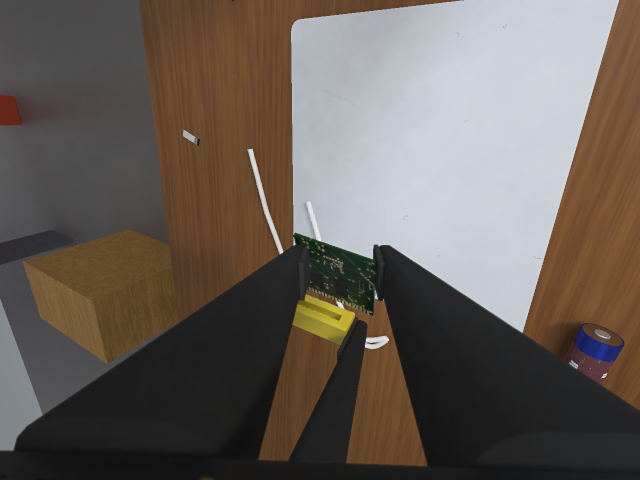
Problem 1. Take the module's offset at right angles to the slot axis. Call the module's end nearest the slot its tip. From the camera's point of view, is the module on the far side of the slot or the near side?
The near side

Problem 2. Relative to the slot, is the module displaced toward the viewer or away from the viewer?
Toward the viewer

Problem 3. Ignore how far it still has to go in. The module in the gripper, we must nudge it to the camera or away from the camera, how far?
Away from the camera, 7 mm.

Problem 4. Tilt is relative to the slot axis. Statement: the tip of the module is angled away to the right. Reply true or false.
true

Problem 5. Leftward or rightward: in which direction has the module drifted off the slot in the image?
Rightward

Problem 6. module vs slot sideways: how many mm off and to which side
18 mm, right

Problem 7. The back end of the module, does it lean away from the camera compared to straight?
No

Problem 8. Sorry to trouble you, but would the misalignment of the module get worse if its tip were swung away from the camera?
Yes

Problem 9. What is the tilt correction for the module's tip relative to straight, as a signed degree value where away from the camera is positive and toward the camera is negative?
-9°

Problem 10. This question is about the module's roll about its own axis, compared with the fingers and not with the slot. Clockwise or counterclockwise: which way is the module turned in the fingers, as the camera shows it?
clockwise

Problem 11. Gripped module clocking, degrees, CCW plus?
-25°
